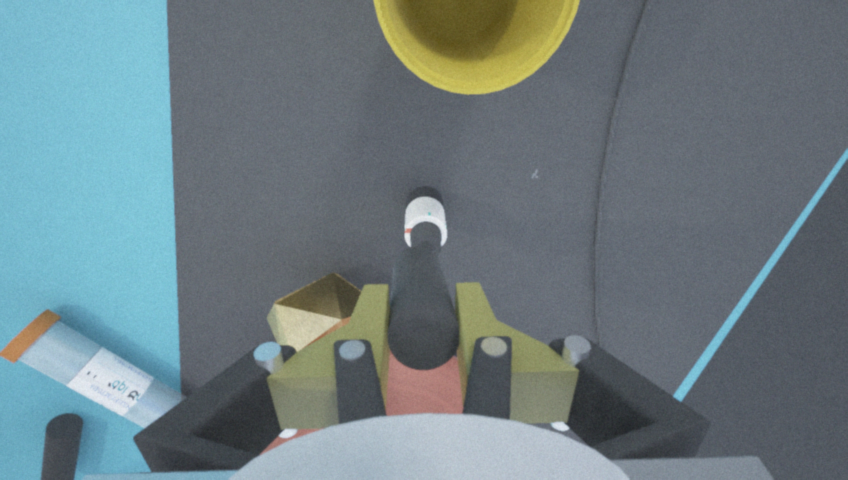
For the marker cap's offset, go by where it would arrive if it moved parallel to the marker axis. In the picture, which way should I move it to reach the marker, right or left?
right
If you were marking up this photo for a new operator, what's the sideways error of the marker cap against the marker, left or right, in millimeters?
Left, 3.1 mm
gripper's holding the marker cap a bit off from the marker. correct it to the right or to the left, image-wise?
to the right
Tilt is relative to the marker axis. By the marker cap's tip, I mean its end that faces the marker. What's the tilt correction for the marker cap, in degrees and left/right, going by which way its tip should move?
2° right
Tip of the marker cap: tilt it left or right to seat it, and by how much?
Right by 2°
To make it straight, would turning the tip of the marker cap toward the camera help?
Yes
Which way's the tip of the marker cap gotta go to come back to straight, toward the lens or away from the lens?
Toward
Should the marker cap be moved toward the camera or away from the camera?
toward the camera
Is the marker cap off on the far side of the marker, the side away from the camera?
Yes
